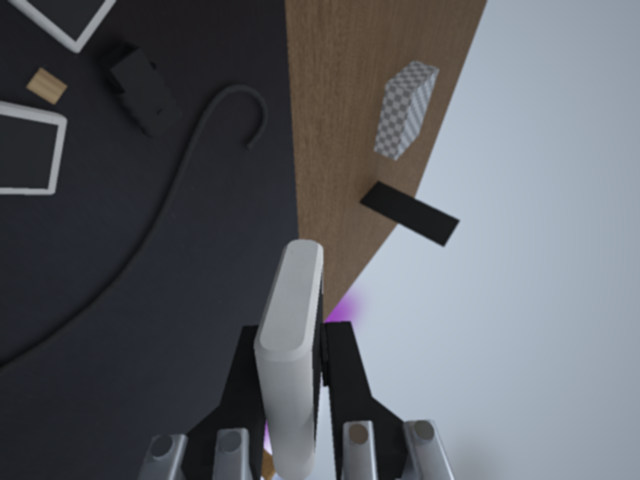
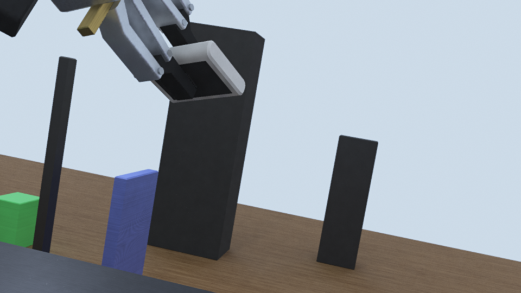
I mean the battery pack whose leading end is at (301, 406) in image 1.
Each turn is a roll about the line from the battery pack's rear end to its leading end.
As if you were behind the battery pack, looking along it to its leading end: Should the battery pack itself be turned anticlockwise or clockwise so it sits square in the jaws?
anticlockwise
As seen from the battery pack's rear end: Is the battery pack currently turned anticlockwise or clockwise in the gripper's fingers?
clockwise
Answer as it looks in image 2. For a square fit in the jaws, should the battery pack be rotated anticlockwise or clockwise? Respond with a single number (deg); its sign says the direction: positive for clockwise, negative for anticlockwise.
7.6
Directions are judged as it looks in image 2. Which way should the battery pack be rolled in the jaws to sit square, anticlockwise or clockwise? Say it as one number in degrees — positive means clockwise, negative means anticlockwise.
7.6
